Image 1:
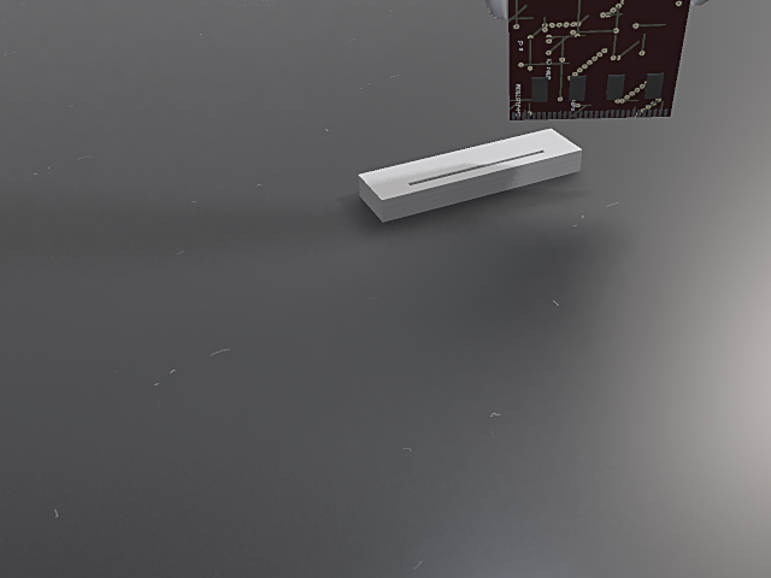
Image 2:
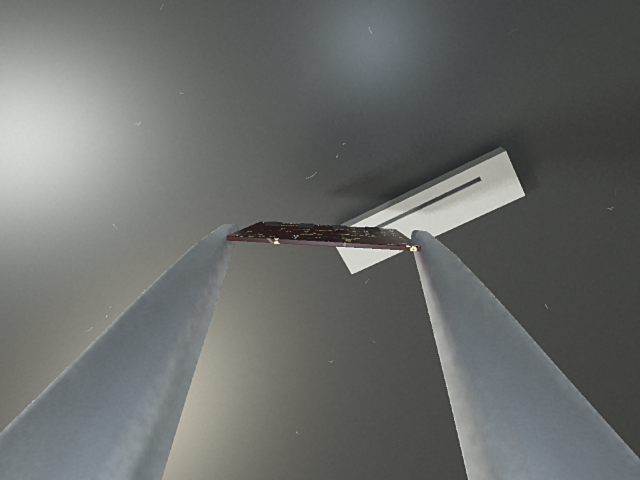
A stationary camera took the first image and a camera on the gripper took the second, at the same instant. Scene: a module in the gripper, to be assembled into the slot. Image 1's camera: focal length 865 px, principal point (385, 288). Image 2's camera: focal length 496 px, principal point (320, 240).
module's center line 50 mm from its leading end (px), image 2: (324, 237)
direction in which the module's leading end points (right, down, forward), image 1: [0.12, 0.62, 0.77]
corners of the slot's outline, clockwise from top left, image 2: (362, 232), (478, 177), (480, 180), (364, 235)
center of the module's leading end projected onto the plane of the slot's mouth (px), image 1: (583, 163)
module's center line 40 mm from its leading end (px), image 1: (595, 30)
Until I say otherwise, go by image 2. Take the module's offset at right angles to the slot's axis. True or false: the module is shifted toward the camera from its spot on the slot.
False
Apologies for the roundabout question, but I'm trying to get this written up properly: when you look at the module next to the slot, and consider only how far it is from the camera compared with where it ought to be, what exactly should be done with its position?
Move it closer to the camera
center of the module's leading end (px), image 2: (327, 226)
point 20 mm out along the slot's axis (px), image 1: (479, 121)
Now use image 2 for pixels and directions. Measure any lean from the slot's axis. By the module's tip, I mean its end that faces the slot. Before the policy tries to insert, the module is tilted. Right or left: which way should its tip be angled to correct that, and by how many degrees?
Right, 4 degrees
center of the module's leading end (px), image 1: (588, 117)
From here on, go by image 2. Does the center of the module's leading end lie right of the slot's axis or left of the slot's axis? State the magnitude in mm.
left, 43 mm
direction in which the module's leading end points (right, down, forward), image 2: [0.04, -0.10, 0.99]
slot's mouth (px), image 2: (419, 207)
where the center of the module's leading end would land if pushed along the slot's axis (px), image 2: (330, 212)
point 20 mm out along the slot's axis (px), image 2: (423, 221)
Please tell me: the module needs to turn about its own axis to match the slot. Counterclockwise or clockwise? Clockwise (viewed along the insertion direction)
counterclockwise
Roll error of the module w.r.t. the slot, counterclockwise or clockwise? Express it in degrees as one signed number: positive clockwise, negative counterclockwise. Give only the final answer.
31
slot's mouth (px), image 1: (477, 167)
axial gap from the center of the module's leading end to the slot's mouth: 20 mm
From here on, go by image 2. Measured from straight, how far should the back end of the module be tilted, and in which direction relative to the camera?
16°, away from the camera
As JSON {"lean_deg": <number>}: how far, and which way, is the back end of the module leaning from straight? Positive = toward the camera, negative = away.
{"lean_deg": 16}
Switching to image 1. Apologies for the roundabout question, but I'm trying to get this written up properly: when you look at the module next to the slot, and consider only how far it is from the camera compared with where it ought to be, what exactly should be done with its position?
Move it closer to the camera
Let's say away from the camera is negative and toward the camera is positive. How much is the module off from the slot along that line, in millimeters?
-7 mm
